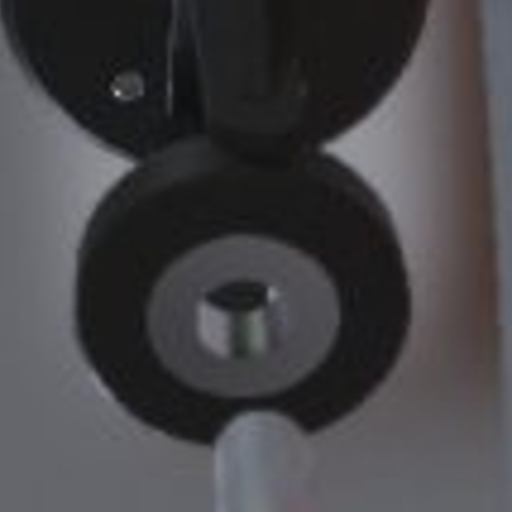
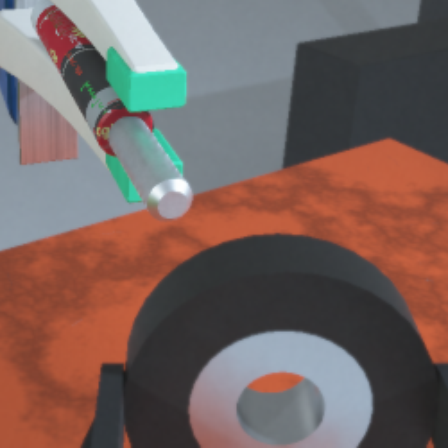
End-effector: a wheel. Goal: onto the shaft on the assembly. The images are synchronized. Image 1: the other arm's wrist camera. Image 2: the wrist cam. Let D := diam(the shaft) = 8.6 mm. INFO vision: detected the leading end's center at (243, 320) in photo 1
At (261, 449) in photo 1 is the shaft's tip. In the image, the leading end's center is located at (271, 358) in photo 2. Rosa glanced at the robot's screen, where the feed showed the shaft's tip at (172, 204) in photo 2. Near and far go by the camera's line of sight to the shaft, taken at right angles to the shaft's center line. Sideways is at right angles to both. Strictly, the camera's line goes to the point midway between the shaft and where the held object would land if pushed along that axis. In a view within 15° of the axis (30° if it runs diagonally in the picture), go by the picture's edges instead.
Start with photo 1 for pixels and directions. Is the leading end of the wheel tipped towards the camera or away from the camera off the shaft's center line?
away
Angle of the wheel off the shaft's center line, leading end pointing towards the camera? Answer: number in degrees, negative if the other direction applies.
-18
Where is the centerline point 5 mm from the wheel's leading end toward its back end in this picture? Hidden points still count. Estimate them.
(241, 296)
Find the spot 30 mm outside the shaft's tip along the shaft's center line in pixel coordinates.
(247, 350)
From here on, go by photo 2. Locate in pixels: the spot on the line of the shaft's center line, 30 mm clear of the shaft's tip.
(238, 306)
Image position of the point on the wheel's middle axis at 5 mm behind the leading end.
(276, 384)
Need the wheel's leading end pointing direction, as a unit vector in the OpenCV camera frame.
[0.00, -0.29, 0.96]
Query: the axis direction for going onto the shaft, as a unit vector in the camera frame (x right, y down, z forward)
[-0.31, -0.30, 0.90]
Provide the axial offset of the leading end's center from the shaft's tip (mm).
41
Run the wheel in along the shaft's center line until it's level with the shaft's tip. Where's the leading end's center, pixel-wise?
(172, 204)
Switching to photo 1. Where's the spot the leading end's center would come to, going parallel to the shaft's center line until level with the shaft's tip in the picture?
(261, 449)
